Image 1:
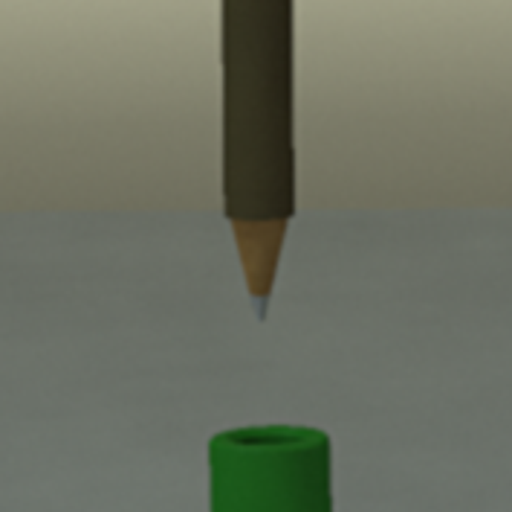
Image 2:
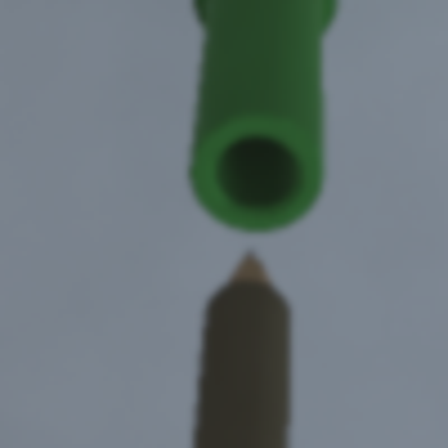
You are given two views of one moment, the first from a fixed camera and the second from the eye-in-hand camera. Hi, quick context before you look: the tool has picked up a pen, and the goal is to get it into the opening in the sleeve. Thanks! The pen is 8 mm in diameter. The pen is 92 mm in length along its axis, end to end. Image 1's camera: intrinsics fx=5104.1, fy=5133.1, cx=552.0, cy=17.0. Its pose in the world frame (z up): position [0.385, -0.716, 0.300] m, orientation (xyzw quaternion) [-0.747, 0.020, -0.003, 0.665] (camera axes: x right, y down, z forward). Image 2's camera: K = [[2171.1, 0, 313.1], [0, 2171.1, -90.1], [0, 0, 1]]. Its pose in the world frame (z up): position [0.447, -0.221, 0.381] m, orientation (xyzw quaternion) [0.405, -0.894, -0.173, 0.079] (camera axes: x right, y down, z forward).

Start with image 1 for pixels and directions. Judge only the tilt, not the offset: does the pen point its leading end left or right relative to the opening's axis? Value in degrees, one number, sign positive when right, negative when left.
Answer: -1
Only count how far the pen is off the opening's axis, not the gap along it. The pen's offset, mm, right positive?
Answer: -0.6 mm
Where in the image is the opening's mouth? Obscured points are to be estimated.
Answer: [269, 436]
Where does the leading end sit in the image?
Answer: [260, 320]
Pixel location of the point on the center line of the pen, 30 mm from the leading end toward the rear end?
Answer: [257, 57]
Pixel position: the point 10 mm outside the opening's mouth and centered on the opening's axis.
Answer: [266, 349]
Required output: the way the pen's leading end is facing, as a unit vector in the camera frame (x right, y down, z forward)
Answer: [0.00, 0.99, 0.13]
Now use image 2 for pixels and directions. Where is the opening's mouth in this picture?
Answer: [256, 175]
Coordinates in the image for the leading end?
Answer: [251, 251]
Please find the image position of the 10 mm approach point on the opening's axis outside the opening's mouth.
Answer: [254, 225]
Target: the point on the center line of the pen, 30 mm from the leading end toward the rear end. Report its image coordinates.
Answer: [241, 430]
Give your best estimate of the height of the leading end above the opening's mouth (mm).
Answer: 13.1 mm
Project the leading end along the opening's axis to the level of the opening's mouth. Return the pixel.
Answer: [254, 184]
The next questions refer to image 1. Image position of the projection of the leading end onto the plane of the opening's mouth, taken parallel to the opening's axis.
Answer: [263, 435]
